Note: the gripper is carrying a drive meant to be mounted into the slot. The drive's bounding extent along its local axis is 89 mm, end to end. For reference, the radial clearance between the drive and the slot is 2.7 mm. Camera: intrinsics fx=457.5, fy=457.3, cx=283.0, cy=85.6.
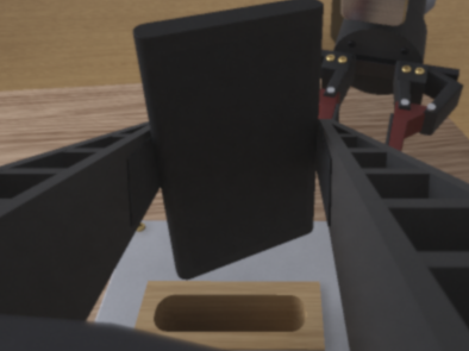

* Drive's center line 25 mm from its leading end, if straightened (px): (245, 195)
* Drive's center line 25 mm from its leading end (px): (244, 194)
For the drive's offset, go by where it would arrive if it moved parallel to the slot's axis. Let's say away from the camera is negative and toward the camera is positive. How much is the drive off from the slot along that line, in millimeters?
-6.3 mm
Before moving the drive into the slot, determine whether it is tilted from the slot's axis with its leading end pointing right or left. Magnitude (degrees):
0°
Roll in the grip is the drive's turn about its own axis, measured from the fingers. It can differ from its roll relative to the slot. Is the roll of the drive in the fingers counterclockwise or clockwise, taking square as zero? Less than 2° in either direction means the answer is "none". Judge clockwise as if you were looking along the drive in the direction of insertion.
Counterclockwise
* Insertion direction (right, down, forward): [-0.01, 0.86, 0.51]
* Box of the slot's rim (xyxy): [154, 294, 306, 332]
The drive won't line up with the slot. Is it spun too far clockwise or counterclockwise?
It's spun 26° too far counterclockwise.
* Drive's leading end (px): (247, 245)
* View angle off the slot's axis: 33°
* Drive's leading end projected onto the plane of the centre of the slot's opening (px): (250, 295)
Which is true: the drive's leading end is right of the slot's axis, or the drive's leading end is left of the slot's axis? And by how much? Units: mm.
8.0 mm right
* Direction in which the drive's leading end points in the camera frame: [0.00, 0.86, 0.51]
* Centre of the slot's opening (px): (230, 312)
